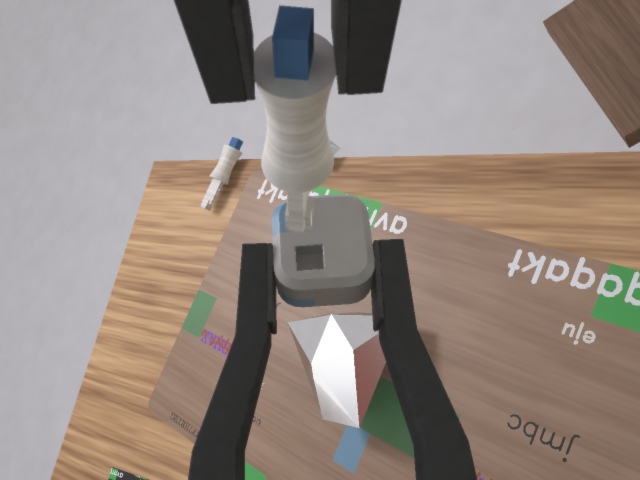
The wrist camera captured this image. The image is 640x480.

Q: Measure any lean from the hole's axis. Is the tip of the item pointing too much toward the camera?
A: Yes
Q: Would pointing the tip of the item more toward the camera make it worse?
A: Yes
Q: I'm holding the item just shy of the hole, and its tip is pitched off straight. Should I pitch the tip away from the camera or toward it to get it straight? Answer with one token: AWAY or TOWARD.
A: AWAY
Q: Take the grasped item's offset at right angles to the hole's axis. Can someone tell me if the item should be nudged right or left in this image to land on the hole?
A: It should be nudged right.
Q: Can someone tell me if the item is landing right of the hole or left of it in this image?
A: It's landing left of it.
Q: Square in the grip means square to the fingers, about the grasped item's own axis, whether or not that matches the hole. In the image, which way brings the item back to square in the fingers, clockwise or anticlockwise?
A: anticlockwise
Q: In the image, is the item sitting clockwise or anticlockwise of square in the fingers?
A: clockwise
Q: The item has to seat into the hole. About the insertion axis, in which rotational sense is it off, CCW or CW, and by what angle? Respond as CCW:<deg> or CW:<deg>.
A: CW:11
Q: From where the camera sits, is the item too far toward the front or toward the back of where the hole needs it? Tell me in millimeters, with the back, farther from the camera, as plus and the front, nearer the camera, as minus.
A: +7 mm
